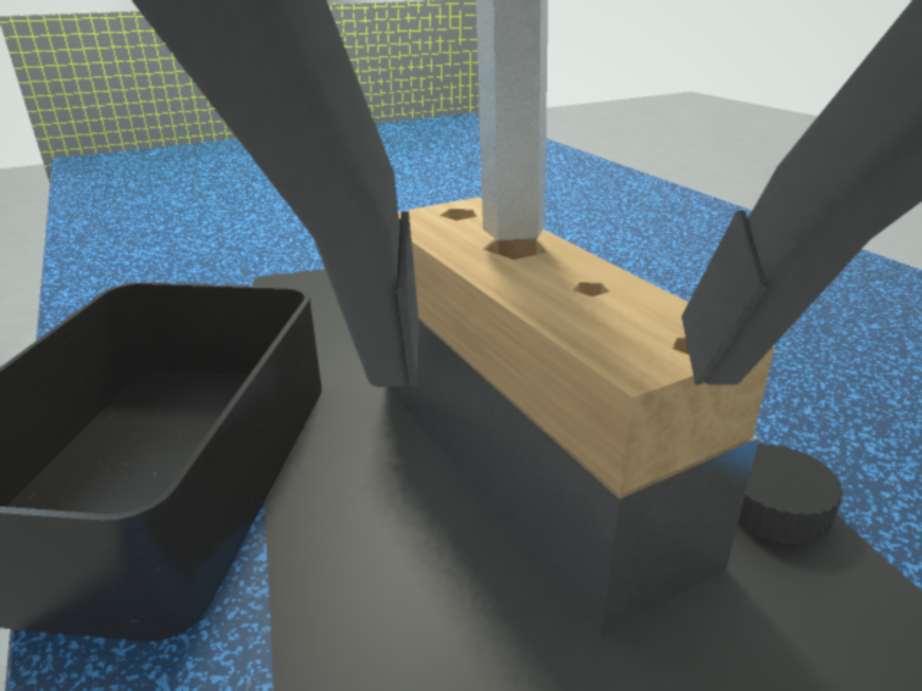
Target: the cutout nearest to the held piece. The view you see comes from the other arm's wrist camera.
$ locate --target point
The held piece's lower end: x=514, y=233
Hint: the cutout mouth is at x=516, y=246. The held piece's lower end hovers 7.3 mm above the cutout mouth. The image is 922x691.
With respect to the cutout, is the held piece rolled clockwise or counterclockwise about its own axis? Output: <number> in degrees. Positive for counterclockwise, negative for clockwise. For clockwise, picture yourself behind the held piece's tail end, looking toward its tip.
-26.7

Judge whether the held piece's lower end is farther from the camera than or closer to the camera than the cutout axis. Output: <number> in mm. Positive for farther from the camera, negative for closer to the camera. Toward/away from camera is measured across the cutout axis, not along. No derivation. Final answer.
-4.0

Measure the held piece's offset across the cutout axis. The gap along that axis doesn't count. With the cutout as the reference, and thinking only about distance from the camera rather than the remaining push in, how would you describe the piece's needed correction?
Further from the camera

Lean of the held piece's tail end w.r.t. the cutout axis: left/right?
Left

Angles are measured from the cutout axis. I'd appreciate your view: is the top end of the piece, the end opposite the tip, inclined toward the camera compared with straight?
No

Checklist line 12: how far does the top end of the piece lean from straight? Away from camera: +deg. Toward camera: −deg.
2.1°

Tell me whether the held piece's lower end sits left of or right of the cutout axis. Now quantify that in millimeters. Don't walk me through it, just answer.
Left, 0.7 mm

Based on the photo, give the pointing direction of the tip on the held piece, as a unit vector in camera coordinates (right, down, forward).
[0.04, 0.89, 0.45]

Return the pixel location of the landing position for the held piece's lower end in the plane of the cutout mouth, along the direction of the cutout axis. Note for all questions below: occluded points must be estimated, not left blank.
x=514, y=249

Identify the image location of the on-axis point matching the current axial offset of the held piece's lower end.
x=516, y=230
